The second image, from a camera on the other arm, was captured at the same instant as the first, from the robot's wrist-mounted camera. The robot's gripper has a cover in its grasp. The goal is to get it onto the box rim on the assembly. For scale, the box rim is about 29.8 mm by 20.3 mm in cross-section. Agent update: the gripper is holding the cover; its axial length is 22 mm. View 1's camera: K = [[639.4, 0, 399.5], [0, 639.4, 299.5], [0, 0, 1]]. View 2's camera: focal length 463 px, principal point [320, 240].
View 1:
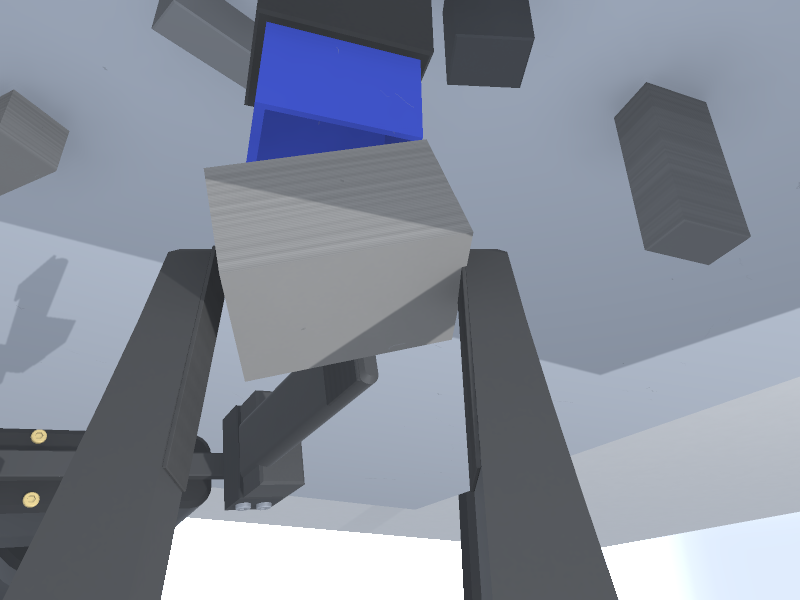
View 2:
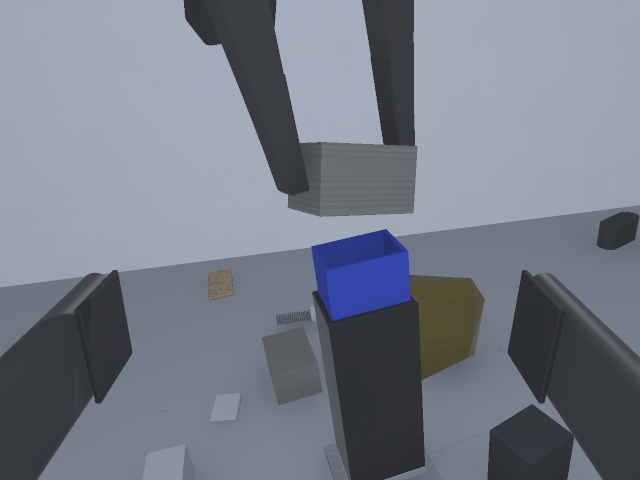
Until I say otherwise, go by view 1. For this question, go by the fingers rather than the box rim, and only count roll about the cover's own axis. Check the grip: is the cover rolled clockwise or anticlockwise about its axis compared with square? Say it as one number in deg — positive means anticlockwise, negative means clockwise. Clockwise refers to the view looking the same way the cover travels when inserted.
-3

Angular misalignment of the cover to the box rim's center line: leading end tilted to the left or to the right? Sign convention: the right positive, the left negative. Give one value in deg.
-14

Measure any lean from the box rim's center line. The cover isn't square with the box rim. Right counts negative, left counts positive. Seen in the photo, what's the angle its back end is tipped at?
-14°

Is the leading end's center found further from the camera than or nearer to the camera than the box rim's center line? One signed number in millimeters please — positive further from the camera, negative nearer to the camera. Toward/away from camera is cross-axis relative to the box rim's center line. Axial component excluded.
-2.1

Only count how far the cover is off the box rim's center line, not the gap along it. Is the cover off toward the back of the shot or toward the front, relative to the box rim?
Toward the front

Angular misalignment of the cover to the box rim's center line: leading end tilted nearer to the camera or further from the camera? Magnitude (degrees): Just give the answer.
12° further

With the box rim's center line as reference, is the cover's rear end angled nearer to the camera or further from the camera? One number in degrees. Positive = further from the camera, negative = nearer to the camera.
-12

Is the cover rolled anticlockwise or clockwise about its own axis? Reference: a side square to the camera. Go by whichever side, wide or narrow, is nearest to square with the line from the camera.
clockwise

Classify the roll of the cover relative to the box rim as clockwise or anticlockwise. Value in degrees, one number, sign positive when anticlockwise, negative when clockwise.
12

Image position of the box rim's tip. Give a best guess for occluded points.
[330, 158]

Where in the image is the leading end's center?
[322, 213]

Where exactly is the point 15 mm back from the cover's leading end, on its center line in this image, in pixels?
[341, 276]

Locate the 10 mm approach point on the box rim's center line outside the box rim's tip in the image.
[327, 201]

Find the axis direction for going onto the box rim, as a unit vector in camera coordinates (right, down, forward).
[-0.01, -0.87, 0.49]

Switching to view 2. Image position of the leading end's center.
[349, 210]

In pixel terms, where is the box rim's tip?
[357, 248]

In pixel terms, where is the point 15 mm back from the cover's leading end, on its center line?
[350, 167]

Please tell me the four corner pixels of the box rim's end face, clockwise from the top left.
[311, 246], [386, 228], [408, 251], [325, 271]

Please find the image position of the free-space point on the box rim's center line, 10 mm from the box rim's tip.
[355, 223]

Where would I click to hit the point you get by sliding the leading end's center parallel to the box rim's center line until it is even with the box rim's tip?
[353, 247]

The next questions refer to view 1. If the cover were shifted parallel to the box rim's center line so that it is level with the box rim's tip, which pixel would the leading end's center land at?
[326, 150]
